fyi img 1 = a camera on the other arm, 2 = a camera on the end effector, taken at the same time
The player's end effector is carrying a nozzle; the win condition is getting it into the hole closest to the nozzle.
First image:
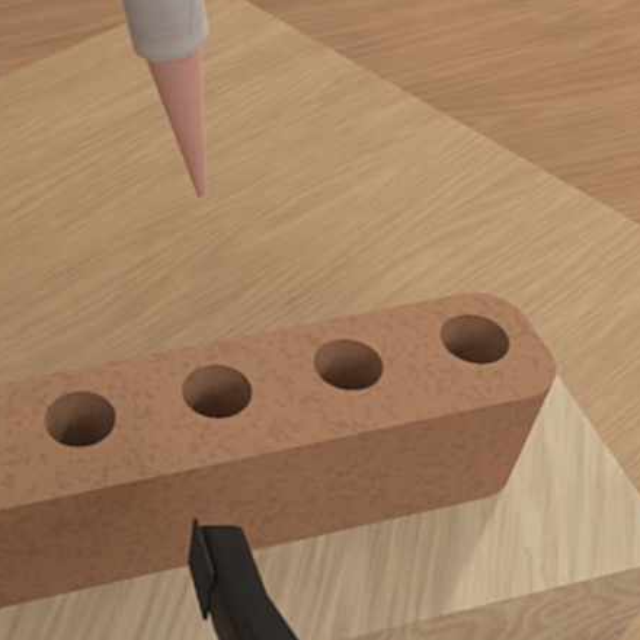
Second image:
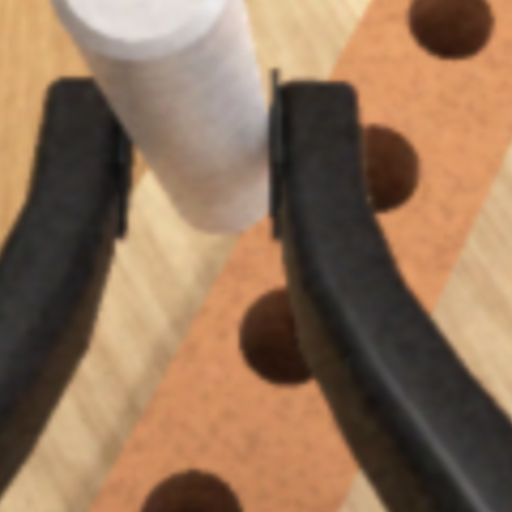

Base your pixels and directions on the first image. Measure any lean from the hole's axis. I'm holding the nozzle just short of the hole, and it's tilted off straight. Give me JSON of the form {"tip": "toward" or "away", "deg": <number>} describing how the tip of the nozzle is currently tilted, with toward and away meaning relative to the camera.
{"tip": "away", "deg": 4}

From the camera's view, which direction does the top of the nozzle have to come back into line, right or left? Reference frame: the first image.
Right

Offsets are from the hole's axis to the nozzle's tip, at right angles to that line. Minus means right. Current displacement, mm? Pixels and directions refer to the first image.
5 mm

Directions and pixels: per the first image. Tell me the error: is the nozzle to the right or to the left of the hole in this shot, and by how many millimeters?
To the left, 5 millimeters

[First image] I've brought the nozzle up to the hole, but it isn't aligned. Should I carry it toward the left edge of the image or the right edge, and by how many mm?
The right edge, 5 mm

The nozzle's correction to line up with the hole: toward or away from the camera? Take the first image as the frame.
Toward
